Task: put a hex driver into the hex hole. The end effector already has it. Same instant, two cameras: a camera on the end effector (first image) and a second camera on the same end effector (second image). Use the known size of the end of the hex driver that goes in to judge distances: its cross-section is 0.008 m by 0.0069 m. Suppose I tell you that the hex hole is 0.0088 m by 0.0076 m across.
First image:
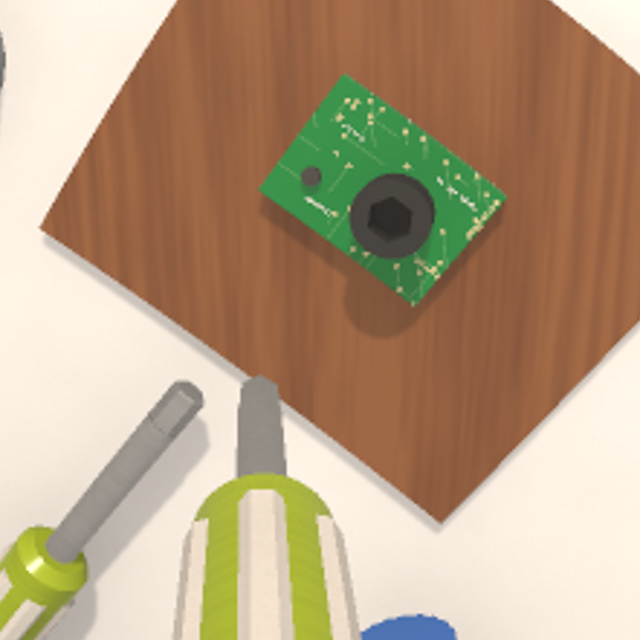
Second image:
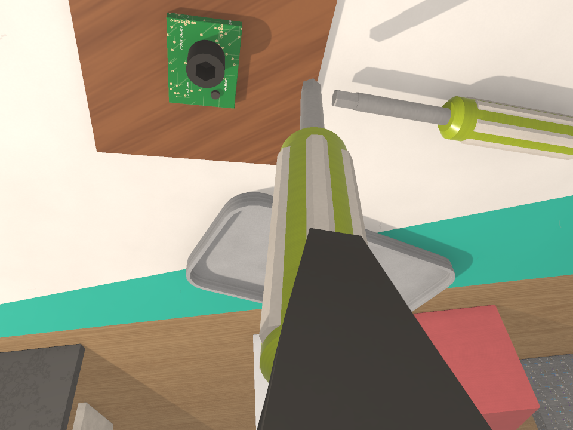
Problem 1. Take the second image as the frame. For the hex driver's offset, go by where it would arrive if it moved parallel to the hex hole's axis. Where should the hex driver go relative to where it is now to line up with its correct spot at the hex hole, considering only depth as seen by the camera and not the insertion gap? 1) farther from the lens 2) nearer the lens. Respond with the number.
2
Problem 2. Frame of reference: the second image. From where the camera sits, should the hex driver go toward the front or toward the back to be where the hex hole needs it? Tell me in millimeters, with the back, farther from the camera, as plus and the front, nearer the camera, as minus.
-7.0 mm
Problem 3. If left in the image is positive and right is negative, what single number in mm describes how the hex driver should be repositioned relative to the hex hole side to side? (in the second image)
+40.9 mm
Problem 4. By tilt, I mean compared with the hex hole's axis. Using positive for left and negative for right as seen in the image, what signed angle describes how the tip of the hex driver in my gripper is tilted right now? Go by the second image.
-6°
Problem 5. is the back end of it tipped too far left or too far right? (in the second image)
left
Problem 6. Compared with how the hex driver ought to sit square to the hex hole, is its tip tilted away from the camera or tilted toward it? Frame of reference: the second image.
Away from the camera
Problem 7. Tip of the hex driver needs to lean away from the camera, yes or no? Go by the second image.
No
